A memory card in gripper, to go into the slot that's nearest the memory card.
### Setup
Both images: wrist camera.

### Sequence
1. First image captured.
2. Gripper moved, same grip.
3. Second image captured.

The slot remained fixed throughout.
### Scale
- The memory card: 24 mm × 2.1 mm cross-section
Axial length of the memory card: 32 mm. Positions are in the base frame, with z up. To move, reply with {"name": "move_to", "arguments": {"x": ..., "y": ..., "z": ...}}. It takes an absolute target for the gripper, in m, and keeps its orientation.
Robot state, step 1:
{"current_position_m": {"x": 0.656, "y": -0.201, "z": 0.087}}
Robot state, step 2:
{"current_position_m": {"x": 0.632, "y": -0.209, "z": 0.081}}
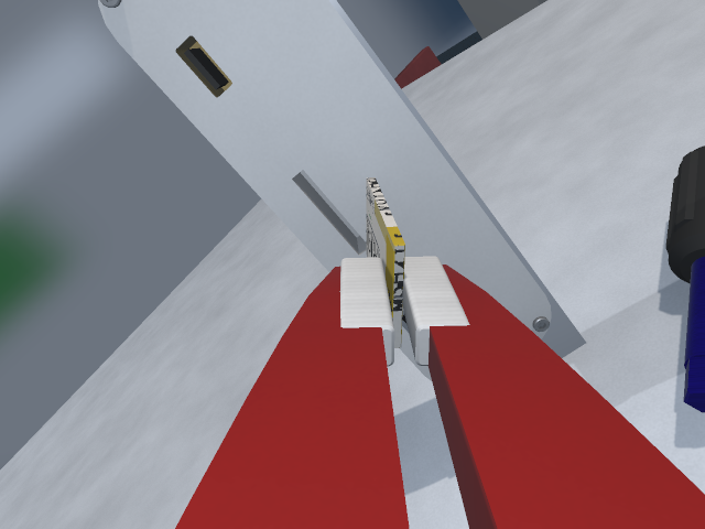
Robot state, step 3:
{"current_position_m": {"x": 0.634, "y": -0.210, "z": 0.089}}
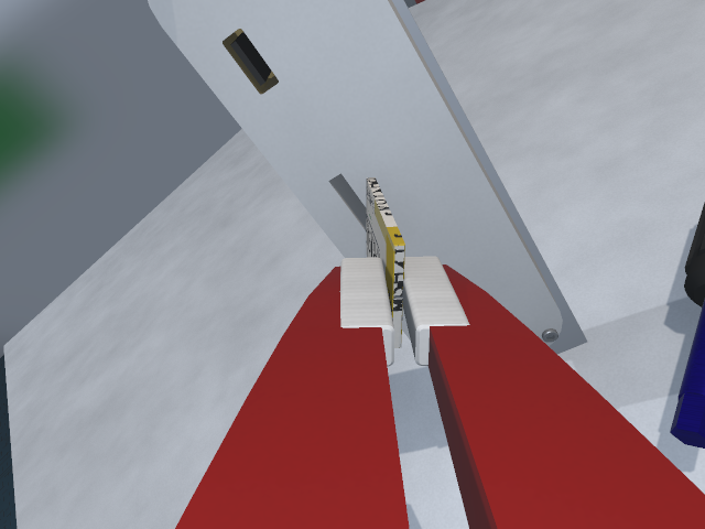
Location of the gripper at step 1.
{"x": 0.656, "y": -0.201, "z": 0.087}
